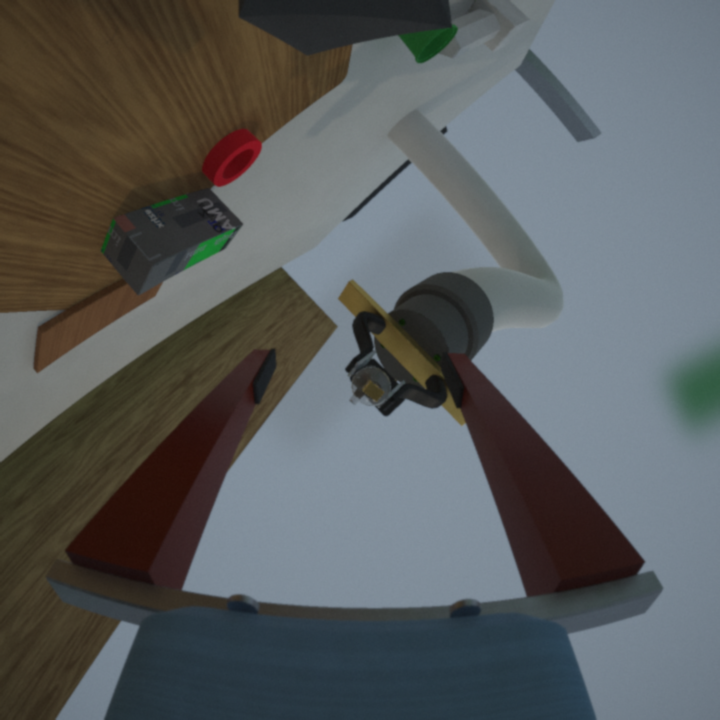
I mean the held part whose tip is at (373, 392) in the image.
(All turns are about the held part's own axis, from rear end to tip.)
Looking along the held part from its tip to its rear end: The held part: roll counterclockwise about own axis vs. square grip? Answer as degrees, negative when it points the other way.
6
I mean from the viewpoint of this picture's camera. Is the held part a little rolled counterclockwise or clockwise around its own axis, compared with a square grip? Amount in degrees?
6 degrees counterclockwise
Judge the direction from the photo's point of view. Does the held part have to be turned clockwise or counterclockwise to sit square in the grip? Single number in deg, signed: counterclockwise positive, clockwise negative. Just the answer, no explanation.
-6
